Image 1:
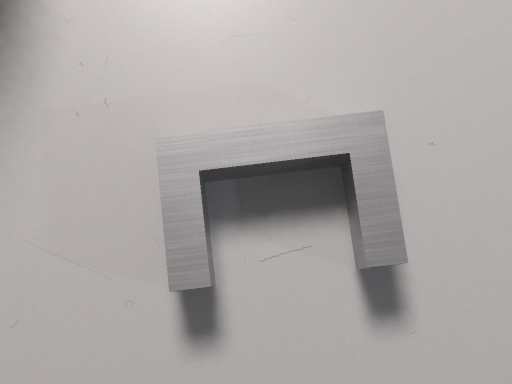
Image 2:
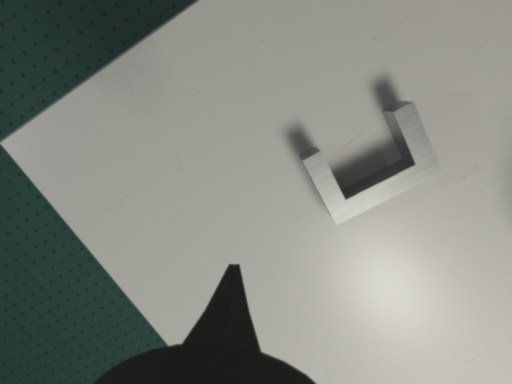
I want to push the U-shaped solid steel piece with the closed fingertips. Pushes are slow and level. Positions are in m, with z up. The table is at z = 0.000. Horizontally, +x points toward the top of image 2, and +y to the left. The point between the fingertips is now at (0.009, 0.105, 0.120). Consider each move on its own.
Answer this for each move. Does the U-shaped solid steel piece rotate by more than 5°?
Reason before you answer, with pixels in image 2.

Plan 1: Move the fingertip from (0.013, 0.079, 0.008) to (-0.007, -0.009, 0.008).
Center of mass: (371, 171)
Path: (274, 196) to (377, 218)
Looking along the push, its line passes 0.038 m right of the center of mass.
Pushing on the right turns it counterclockwise.
Answer: Yes.

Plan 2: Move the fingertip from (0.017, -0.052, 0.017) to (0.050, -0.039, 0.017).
Center of mass: (371, 171)
Path: (439, 194) to (429, 153)
Looking along the push, its line passes 0.044 m right of the center of mass.
Pushing on the right turns it counterclockwise.
Answer: Yes.

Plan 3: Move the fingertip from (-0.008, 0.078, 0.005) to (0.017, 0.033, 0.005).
Center of mass: (371, 171)
Path: (274, 218) to (329, 190)
Looking along the push, its line passes 0.001 m right of the center of mass.
That leaves almost no lever to turn it.
Answer: No.

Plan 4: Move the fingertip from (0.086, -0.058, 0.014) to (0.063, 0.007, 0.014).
Center of mass: (371, 171)
Path: (458, 105) to (368, 136)
Looking along the push, its line passes 0.028 m right of the center of mass.
Pushing on the right turns it counterclockwise.
Answer: Yes.
